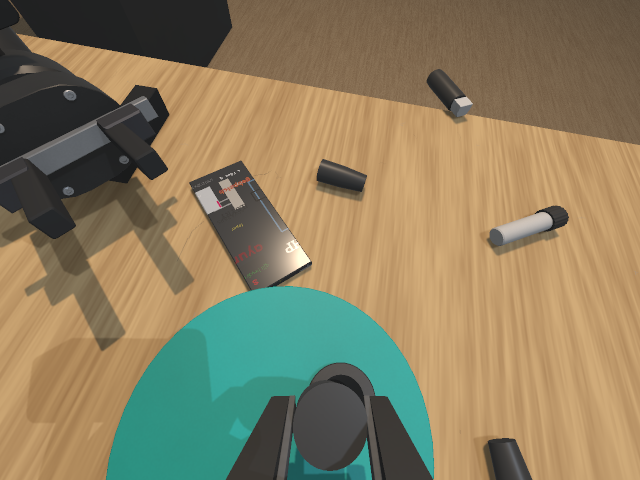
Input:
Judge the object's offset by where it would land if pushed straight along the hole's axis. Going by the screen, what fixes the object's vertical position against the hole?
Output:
Bring it higher
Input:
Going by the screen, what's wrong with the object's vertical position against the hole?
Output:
It's low
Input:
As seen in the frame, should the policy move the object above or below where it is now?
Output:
Above
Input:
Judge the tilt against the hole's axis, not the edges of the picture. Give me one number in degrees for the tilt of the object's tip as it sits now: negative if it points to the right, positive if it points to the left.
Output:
+2°
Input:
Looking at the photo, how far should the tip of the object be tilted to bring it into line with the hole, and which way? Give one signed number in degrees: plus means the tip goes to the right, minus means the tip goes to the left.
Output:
2°
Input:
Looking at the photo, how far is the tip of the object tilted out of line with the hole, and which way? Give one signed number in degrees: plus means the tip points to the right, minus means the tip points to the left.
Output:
-2°
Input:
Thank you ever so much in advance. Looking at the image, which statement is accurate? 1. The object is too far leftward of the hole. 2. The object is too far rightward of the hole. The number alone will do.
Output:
1
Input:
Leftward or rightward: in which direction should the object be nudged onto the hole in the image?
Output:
Rightward
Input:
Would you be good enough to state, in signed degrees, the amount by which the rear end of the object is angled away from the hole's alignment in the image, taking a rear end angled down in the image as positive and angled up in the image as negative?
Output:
+6°
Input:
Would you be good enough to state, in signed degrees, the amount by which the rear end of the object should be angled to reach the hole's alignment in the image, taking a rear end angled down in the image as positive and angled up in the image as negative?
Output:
-6°
